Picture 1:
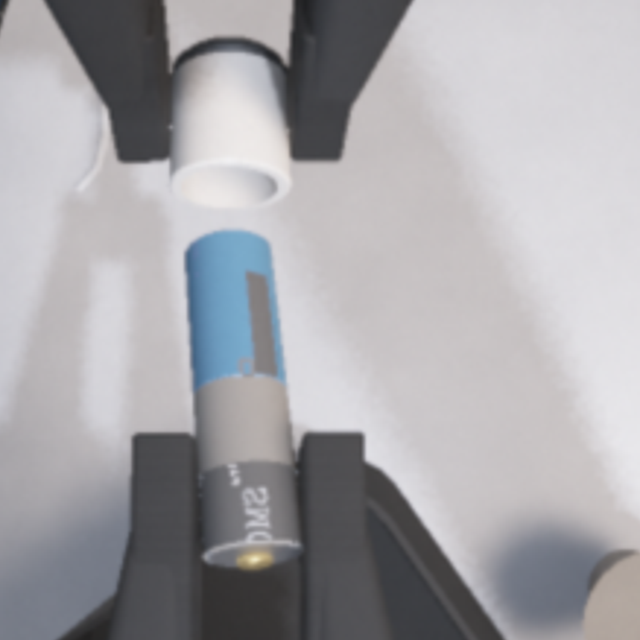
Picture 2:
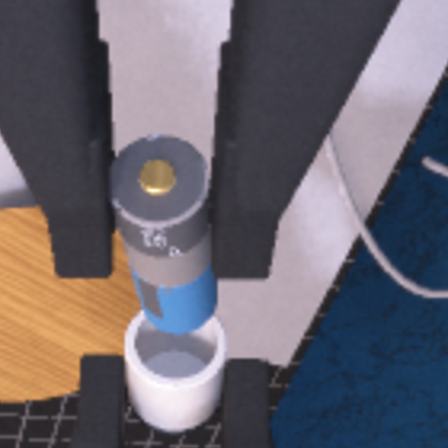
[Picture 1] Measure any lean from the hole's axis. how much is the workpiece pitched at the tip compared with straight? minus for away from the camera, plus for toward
-12°
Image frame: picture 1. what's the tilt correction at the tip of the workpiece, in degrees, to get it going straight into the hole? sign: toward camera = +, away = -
+12°
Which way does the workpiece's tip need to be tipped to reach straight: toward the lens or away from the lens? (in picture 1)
Toward the lens, by 12°.
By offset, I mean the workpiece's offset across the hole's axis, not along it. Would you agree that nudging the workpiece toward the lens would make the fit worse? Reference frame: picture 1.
No
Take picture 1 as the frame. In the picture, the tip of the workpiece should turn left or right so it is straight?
right
